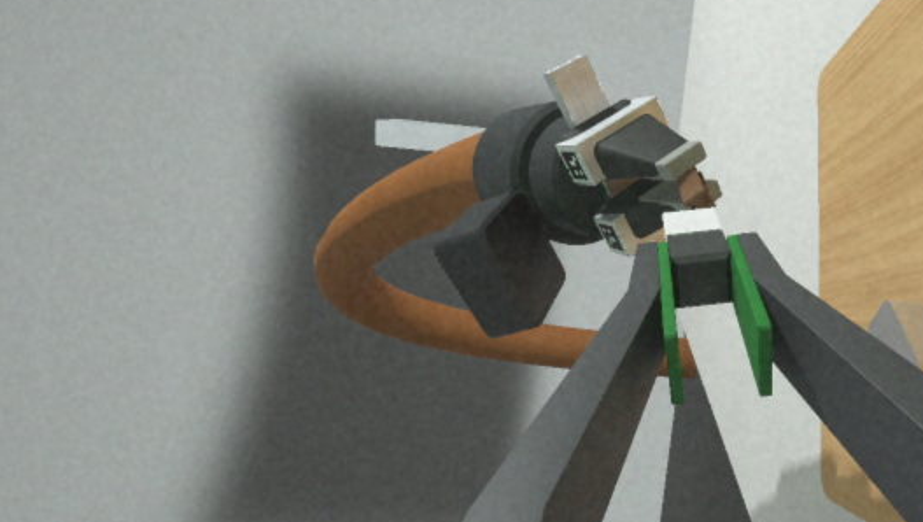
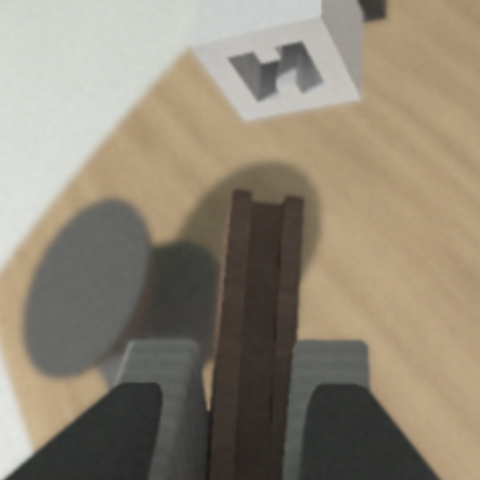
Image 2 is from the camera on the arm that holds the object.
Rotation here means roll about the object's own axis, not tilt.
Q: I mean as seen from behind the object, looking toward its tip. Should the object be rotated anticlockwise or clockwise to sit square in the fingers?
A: anticlockwise

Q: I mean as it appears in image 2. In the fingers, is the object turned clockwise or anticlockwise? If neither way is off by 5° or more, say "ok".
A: clockwise

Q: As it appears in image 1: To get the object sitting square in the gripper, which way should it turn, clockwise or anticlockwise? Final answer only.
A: clockwise
